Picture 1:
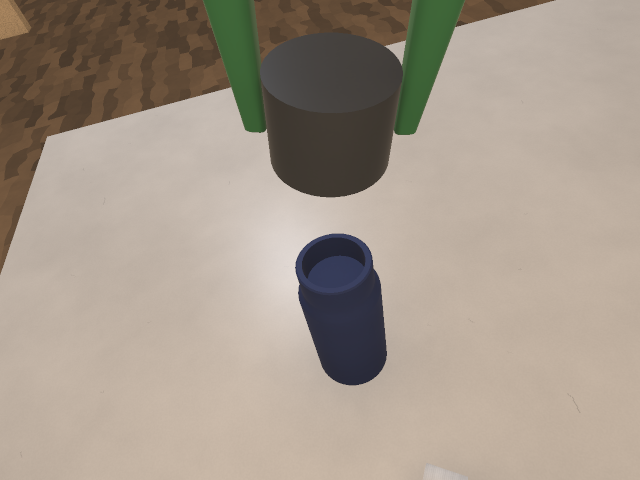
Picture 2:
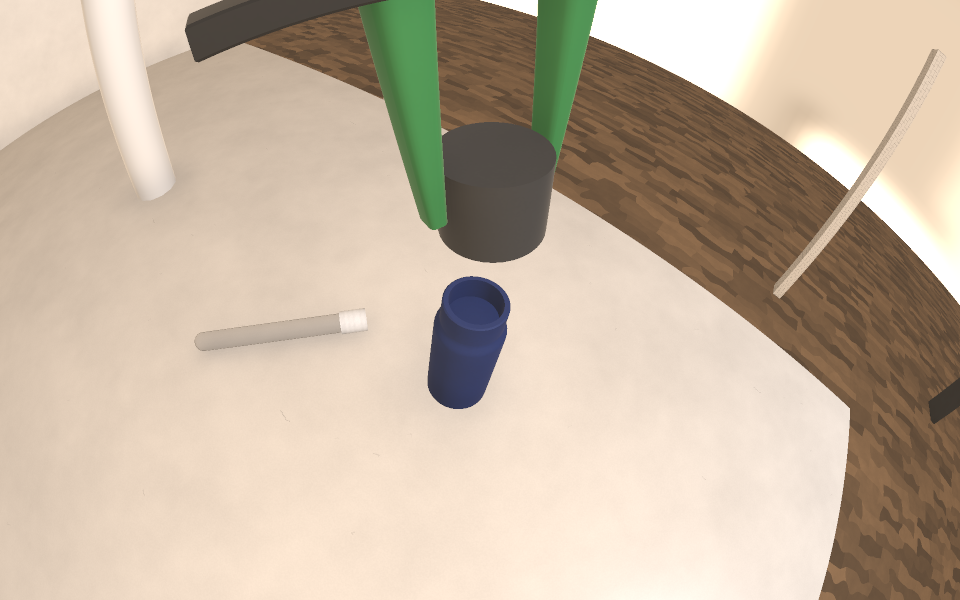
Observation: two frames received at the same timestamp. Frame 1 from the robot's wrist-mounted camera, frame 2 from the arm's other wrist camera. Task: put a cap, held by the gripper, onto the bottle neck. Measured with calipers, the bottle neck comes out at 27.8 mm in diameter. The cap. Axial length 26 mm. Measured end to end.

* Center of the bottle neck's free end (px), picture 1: (333, 261)
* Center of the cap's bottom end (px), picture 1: (329, 154)
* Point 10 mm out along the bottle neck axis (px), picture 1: (329, 243)
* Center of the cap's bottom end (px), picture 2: (492, 223)
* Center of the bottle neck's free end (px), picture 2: (476, 301)
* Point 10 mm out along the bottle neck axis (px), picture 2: (480, 284)
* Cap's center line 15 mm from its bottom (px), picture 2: (492, 184)
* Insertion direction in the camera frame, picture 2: [-0.16, 0.62, 0.76]
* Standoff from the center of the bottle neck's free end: 44.8 mm
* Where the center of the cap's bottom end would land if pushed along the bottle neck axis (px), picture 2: (471, 311)
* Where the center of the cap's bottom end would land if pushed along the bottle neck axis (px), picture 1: (346, 254)
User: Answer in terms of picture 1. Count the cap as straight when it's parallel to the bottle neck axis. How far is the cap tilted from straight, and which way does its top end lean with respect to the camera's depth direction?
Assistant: 5 degrees, top end toward the camera
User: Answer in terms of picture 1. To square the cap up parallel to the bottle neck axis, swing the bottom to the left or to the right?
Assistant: Right
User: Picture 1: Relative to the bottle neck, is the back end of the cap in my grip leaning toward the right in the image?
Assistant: Yes
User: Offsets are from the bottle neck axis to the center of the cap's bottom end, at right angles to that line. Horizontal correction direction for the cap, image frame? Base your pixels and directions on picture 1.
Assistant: left
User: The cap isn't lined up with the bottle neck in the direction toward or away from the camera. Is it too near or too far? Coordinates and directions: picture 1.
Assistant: Too far
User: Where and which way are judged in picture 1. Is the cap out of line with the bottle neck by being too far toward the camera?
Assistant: No
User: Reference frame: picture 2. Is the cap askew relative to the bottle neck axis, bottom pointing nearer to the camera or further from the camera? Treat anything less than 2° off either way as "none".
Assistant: Further
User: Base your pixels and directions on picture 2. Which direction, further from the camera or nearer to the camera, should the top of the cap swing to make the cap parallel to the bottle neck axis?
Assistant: Further
